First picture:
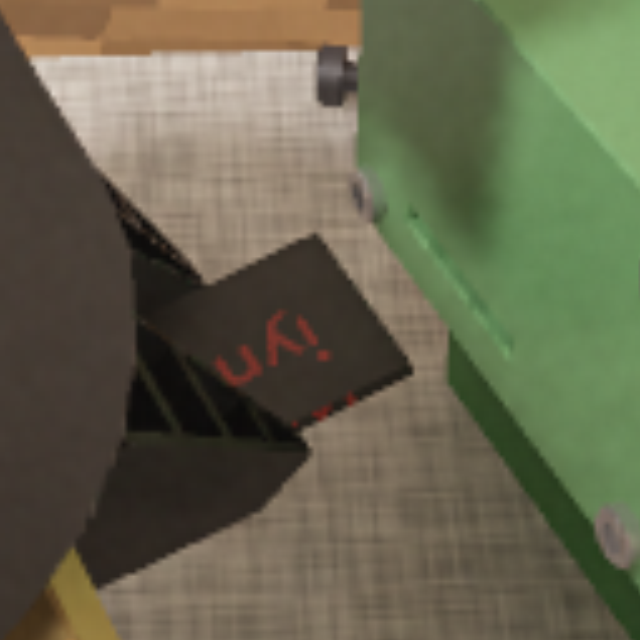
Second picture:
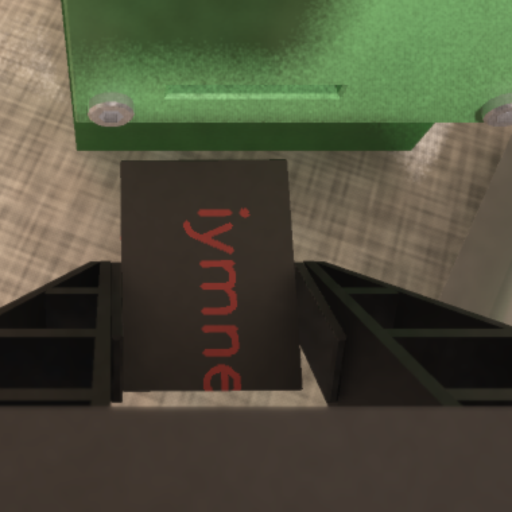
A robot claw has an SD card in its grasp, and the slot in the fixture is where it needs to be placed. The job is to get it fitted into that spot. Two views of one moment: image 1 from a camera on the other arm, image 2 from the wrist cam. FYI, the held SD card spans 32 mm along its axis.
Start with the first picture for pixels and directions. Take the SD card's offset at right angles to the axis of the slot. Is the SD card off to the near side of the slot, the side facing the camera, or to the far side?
far
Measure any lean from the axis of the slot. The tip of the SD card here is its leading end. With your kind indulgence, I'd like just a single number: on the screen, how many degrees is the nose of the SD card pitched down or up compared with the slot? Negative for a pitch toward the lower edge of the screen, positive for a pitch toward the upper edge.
+8°
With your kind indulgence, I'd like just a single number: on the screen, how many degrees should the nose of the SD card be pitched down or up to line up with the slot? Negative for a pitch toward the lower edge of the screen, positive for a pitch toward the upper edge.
-8°
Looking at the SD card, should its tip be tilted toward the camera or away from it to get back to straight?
away
